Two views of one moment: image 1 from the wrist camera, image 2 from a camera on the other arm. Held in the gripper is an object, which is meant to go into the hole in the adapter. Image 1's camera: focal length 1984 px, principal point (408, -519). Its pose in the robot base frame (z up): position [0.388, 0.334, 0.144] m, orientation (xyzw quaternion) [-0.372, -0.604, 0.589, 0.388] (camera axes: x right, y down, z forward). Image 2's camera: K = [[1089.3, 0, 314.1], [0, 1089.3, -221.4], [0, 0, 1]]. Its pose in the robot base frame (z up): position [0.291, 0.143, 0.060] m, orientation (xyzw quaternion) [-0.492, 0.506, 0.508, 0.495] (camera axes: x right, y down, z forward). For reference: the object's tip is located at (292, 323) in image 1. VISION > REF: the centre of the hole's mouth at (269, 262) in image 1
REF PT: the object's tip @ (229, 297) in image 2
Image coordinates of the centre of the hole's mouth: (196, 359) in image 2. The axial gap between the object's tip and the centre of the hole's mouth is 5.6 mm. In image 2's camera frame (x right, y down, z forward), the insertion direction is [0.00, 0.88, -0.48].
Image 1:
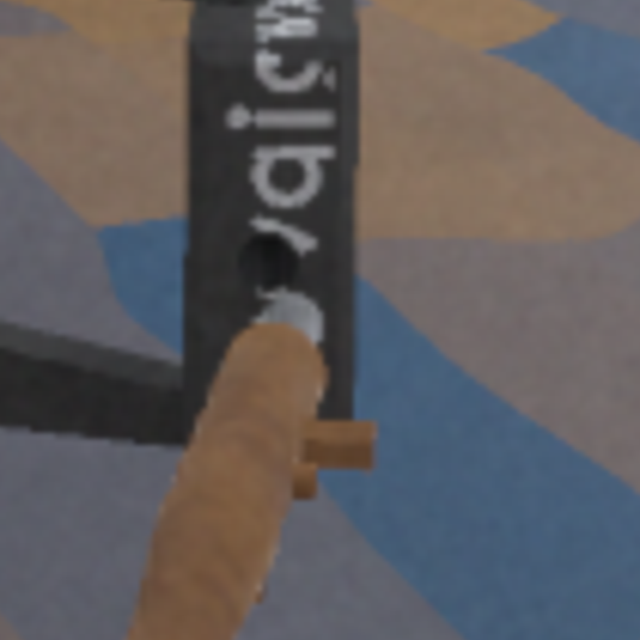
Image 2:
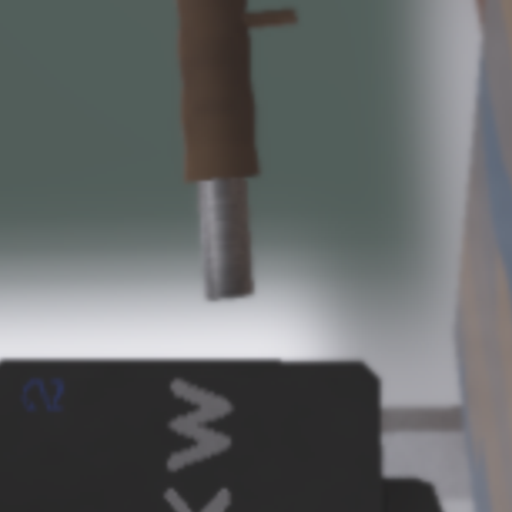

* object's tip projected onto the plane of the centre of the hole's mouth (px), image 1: (292, 294)
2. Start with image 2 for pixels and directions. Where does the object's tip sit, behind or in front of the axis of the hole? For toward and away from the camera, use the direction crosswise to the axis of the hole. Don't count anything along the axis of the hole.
behind
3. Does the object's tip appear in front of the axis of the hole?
no
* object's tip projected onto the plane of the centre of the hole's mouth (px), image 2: (227, 359)
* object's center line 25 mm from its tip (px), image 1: (248, 445)
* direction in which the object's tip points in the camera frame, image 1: [0.07, 0.07, 1.00]
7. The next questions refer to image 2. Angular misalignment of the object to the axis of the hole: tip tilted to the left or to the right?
right
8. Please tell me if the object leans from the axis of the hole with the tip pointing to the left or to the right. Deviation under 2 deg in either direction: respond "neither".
right
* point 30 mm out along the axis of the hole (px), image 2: (210, 56)
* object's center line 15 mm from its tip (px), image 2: (220, 144)
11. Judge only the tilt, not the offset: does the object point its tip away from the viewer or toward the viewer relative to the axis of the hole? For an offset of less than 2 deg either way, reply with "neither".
away
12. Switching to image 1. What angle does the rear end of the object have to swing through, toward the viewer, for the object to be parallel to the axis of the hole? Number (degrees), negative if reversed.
-6
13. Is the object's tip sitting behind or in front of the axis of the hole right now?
behind
